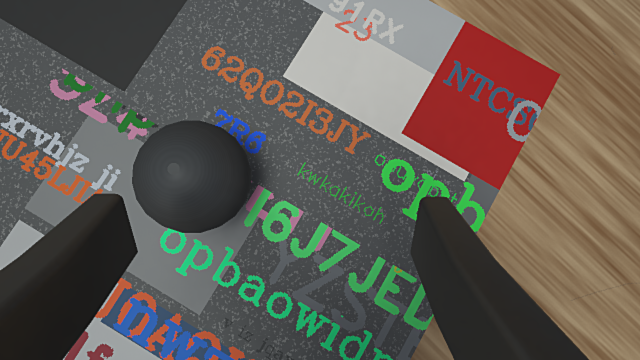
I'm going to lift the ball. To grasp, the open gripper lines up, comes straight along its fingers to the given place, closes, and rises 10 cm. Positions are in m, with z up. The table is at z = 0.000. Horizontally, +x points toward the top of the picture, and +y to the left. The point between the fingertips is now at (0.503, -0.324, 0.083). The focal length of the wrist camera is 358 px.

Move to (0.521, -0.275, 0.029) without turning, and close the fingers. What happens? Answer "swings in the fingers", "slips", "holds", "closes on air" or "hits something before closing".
holds

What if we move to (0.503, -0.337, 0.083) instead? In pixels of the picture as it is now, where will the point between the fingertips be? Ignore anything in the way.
(323, 226)

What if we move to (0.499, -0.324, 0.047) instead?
(283, 235)

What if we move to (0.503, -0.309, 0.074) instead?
(228, 226)

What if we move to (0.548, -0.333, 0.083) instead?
(310, 71)
